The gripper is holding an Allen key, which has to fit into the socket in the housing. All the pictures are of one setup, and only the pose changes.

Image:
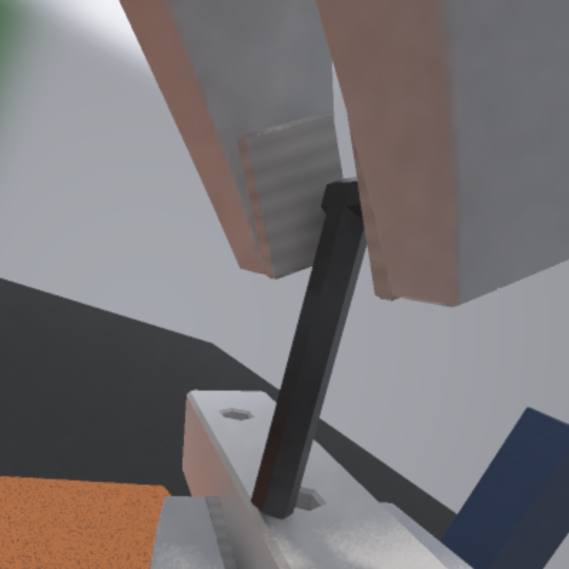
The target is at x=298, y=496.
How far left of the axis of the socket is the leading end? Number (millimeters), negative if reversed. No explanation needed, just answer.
3
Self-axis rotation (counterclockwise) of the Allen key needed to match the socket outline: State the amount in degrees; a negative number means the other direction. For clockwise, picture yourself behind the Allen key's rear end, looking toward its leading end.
-15
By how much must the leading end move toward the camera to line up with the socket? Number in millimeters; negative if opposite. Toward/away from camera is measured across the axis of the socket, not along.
-5
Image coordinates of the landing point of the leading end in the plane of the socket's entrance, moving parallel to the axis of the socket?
x=270, y=513
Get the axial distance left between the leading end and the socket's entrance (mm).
0 mm

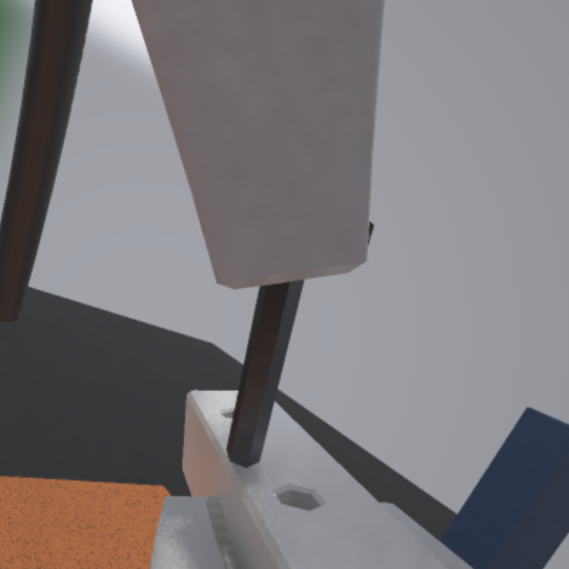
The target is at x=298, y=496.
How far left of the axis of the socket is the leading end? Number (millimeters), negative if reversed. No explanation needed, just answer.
7
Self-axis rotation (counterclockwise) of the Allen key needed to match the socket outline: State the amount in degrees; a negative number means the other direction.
0
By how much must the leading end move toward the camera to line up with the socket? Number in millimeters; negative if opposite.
7
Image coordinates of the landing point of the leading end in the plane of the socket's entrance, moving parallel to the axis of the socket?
x=241, y=462
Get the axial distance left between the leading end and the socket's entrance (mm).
1 mm

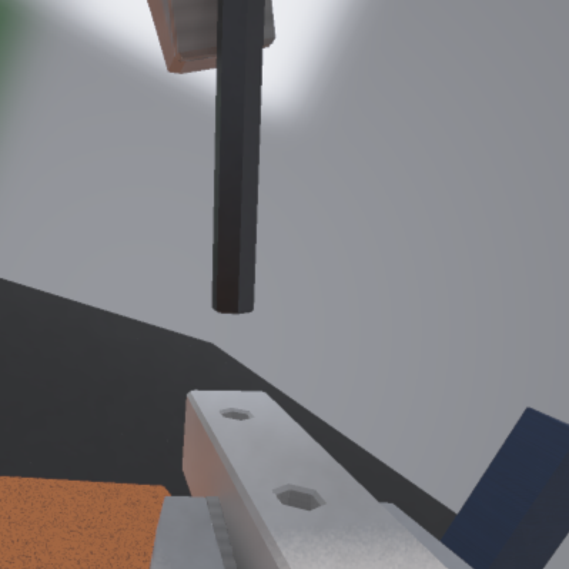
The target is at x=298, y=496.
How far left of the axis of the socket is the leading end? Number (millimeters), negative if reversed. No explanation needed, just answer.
9
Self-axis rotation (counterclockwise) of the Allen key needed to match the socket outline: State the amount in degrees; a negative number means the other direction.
0
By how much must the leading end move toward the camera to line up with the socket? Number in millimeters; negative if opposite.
-3
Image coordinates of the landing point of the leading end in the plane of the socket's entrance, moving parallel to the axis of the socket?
x=218, y=495
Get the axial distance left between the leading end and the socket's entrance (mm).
22 mm

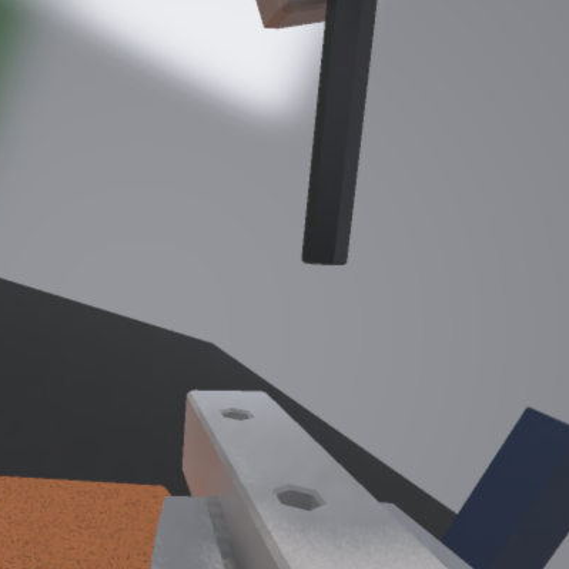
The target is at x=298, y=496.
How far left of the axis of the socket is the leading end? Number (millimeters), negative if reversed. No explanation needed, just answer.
0
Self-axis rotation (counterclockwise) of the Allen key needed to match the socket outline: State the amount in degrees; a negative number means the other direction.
0
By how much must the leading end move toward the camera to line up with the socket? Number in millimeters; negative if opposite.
0
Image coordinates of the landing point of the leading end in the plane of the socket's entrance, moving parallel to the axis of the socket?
x=298, y=496
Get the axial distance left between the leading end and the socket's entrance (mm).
27 mm

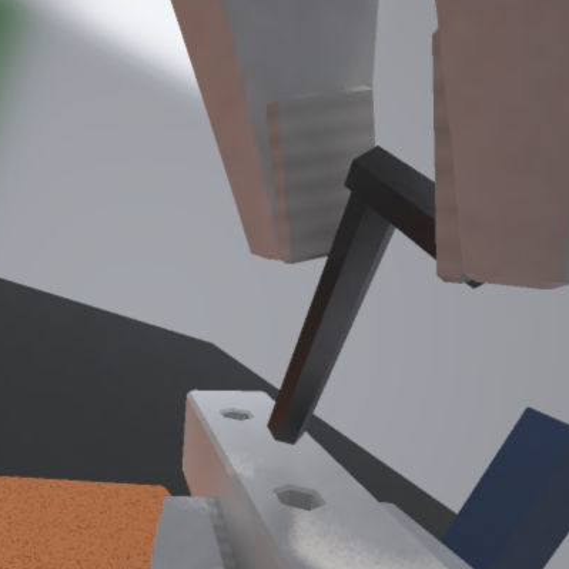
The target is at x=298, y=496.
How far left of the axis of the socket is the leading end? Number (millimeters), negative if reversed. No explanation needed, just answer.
2
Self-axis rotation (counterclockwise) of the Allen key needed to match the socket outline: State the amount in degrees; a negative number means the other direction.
-13
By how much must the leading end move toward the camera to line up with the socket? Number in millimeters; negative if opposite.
6
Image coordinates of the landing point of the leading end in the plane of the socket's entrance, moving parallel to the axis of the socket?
x=280, y=470
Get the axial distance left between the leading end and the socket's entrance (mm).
5 mm

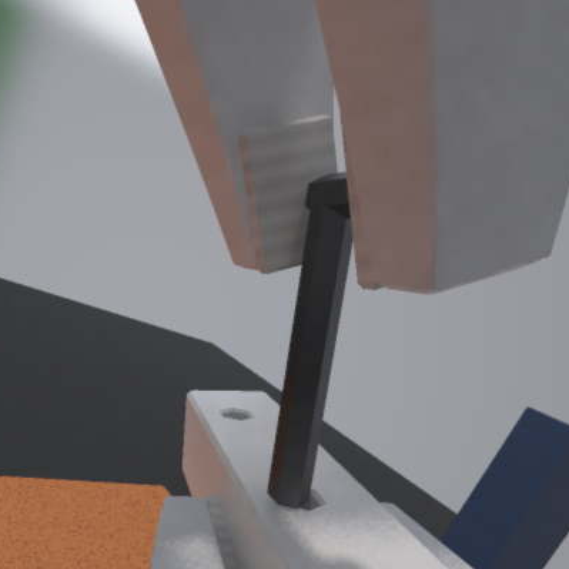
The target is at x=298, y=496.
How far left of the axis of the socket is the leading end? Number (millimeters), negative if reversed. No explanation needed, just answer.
1
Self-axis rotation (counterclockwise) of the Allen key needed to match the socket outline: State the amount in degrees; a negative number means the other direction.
-9
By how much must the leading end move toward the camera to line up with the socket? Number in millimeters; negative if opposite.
-2
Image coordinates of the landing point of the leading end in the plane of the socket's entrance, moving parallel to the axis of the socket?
x=287, y=501
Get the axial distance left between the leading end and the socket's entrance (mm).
0 mm
